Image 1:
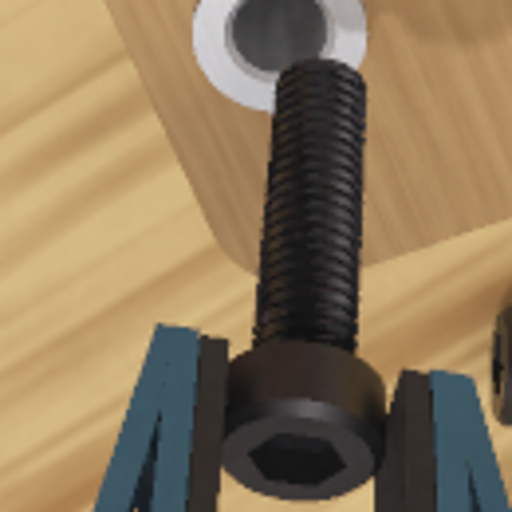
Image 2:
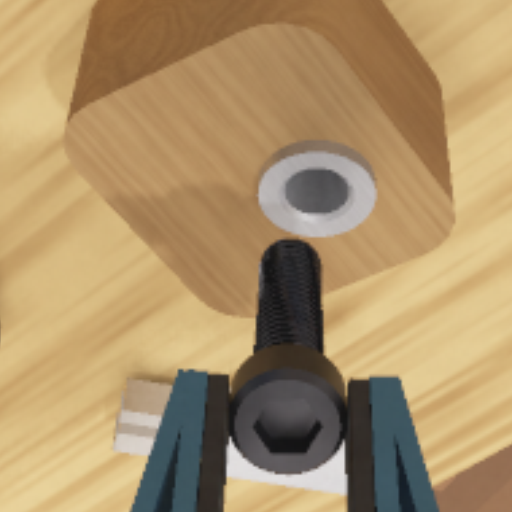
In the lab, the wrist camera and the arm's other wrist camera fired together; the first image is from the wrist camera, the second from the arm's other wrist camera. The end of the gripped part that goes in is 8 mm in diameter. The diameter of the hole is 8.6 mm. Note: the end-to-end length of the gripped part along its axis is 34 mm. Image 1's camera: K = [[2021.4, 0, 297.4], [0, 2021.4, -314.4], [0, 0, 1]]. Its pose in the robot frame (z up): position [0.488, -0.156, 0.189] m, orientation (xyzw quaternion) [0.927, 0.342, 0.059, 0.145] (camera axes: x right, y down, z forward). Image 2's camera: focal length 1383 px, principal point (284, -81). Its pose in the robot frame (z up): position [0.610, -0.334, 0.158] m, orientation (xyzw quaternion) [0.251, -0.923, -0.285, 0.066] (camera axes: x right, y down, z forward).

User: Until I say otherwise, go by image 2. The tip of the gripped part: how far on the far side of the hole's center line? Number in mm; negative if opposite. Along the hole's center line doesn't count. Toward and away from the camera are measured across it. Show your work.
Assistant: Image 2: tip at (290, 265), hole at (316, 195)
Image 1: tip at (321, 87), hole at (279, 34)
Let g be the gap along the axis, d the offset away from image 2's camera, and s the offset to the right in image 2
s ≈ -3.3 mm
In image 2 it looks 8.6 mm out along the axis: 0.71 g + 0.7 d + 0.01 s = 8.6
In image 1 it looks 4.4 mm out along the axis: 0.47 g - 0.87 d - 0.16 s = 4.4
Solving: g = 10.8 mm, d = 1.4 mm
So: 1.4
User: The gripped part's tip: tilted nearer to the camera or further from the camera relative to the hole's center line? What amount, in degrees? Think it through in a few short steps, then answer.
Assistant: Tip at (290, 265)
30 mm back along its center line: (288, 403)
If it were straight, that would be at (285, 478)
The difference has a component of 60.1 px nearer to the camera
At about 5.82 px/mm, that's 60.1 / 5.82 = 10.3 mm
Its rear end leans asin(10.3 / 30) = 20° that way, so its tip points further from the camera
So: 20° further
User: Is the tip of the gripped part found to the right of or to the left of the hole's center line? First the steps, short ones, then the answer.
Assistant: Tip at (290, 265), hole at (316, 195)
Gap along the axis ≈ 10.8 mm
Pushed straight in, it lands at (292, 202)
Its miss has a component of 24.7 px to the left
Scale that way ≈ 7.58 px/mm
Offset = 24.7 / 7.58 = 3.3 mm
So: Left
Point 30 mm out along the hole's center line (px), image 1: (280, 224)
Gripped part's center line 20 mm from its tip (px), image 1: (308, 289)
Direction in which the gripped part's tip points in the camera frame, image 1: [0.06, -0.61, 0.79]
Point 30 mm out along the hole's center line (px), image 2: (316, 386)
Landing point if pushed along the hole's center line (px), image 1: (318, 26)
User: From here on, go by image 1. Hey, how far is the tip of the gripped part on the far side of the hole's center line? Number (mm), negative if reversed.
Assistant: -0.7
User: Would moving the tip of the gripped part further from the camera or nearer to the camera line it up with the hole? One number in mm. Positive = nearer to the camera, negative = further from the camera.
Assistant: -0.7
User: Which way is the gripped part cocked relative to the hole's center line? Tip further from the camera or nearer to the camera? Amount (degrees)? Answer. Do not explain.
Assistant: 20° nearer
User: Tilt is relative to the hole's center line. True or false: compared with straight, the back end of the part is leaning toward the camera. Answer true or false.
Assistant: false
